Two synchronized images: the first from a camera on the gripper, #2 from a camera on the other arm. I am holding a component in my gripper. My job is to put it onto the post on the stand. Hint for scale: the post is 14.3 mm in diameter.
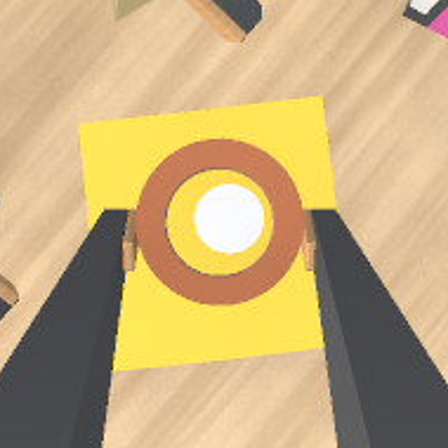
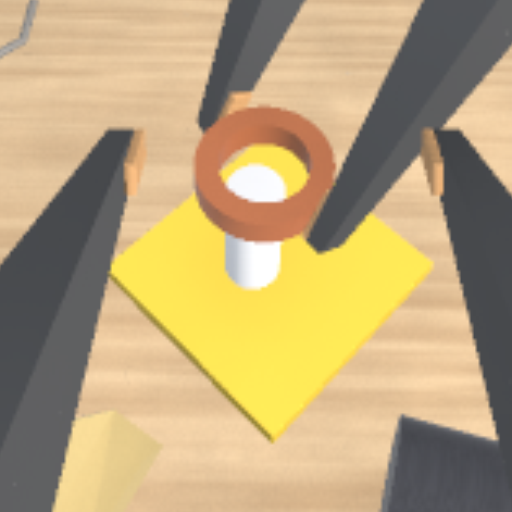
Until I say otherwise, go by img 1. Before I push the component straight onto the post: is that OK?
Yes. It's lined up and straight, so slide it straight on.
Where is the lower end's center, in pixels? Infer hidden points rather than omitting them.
[219, 222]
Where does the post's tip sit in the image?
[229, 218]
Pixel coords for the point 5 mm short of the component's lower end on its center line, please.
[219, 222]
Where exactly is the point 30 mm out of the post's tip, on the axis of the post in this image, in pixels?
[230, 217]
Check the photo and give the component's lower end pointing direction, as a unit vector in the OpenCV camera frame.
[0.00, 0.20, 0.98]
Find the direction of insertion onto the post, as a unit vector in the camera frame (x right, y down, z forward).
[0.00, 0.20, 0.98]
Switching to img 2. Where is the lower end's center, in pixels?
[263, 181]
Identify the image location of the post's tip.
[255, 189]
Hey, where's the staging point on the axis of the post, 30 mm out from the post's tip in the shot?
[258, 110]
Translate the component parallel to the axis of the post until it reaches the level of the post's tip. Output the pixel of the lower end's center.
[263, 193]
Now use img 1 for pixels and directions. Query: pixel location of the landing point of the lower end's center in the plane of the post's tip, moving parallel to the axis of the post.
[219, 222]
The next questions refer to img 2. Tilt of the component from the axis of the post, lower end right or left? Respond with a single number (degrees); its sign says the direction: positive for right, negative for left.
0
